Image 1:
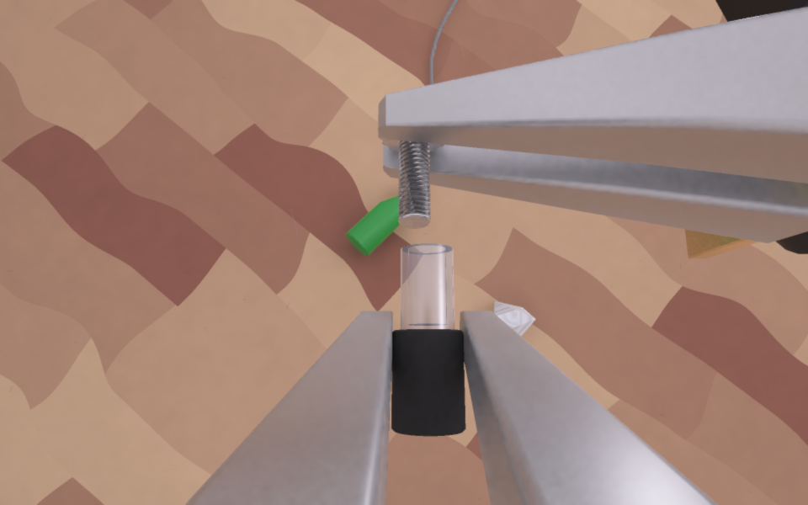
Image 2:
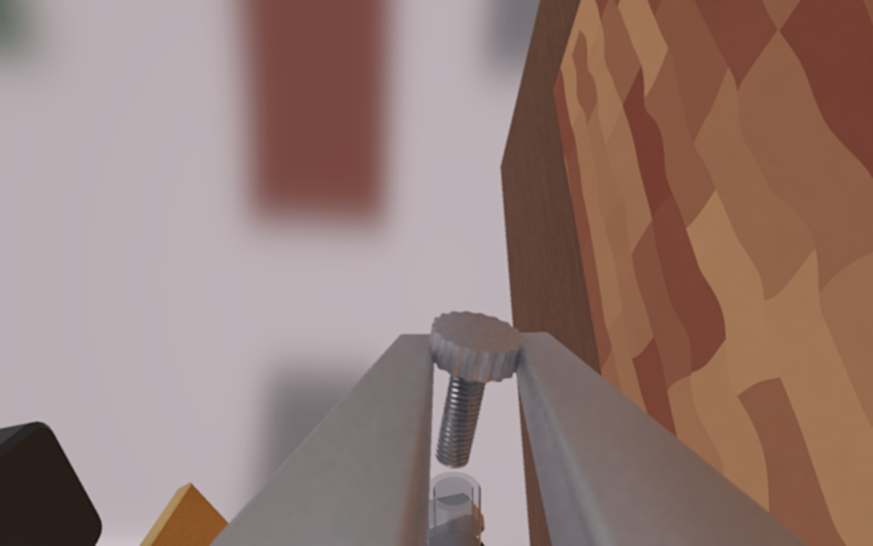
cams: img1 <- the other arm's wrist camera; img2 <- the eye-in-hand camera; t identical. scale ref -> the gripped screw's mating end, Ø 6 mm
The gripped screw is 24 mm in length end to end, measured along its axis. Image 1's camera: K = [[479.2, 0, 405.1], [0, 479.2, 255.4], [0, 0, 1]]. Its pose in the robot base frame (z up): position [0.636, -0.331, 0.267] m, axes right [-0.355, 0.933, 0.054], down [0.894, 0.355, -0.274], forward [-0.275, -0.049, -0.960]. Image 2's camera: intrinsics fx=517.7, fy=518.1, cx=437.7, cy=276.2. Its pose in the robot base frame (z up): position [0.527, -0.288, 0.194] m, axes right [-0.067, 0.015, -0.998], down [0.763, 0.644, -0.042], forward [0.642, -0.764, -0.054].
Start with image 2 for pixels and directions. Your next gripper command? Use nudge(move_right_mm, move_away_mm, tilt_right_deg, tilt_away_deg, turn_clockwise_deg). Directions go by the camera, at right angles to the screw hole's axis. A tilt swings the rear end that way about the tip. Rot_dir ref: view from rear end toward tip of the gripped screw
nudge(0.2, -2.2, -10, 0, 0)
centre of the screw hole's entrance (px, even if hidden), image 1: (426, 249)
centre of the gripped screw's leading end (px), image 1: (414, 222)
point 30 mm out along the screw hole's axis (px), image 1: (425, 96)
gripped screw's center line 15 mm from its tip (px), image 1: (414, 152)
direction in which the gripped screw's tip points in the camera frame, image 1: [0.00, 0.93, -0.37]
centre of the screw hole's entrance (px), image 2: (453, 490)
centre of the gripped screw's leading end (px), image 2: (451, 457)
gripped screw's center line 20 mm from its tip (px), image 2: (473, 353)
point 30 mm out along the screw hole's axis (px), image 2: (450, 328)
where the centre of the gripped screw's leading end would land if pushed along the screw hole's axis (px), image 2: (452, 481)
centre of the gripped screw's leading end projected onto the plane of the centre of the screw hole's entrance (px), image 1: (414, 249)
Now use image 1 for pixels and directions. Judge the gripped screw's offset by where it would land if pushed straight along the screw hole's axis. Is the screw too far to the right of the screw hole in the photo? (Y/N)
N
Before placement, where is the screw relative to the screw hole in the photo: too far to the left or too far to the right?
It's too far to the left.
